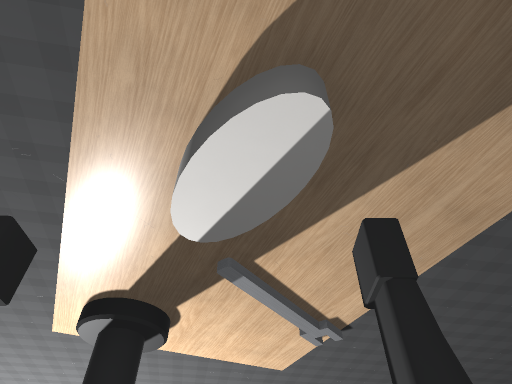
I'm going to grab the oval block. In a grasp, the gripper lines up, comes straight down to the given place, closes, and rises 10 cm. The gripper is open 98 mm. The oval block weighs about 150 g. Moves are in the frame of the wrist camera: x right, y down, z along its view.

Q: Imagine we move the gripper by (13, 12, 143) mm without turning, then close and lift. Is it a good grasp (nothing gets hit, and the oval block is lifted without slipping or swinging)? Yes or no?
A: No
